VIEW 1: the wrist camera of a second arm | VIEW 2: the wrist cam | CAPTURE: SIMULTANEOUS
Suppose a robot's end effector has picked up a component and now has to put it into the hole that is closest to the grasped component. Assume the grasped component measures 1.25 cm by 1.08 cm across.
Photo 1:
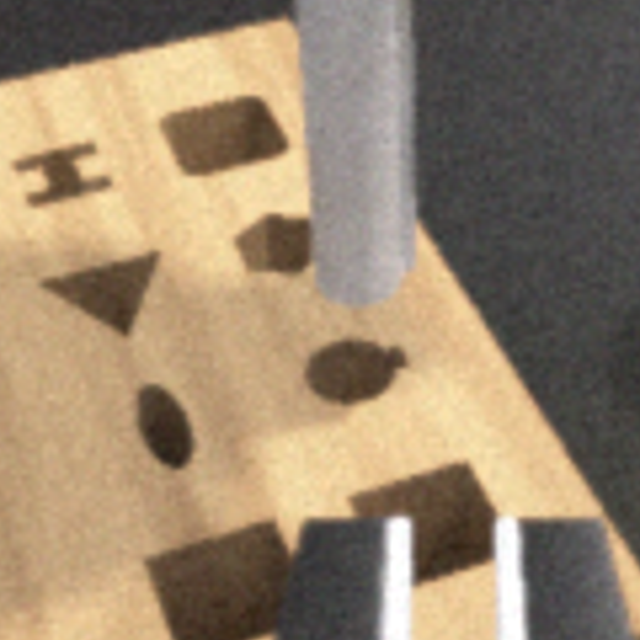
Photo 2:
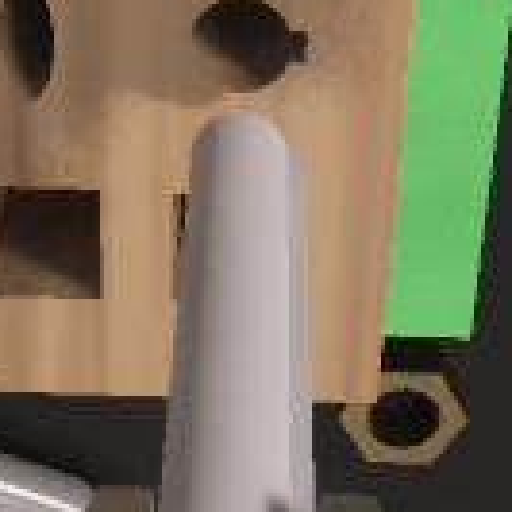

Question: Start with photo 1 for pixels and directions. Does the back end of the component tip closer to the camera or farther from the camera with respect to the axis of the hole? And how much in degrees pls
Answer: 0°
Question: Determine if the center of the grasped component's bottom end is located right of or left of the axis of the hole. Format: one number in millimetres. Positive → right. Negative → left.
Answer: +1.6
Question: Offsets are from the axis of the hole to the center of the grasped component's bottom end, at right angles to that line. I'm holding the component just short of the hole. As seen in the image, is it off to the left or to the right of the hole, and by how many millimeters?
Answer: To the right, 1.6 mm
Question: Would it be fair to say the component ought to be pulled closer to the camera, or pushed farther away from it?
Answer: pushed
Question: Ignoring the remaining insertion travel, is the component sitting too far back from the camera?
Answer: No.
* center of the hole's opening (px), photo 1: (350, 371)
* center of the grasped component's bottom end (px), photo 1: (358, 276)
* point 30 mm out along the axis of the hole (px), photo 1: (340, 194)
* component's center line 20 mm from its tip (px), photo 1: (352, 147)
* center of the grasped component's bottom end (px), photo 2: (239, 156)
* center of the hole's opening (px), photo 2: (240, 45)
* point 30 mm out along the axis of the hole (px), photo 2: (235, 170)
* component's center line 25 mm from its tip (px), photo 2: (234, 281)
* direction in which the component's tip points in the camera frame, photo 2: [0.04, -0.57, 0.82]
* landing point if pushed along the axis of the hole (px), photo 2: (242, 76)
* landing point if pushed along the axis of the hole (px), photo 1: (363, 390)
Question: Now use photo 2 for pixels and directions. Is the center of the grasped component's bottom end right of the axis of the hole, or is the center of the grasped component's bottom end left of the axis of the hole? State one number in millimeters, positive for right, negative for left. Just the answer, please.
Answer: +0.4
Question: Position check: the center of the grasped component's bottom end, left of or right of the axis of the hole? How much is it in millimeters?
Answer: 0.4 mm right
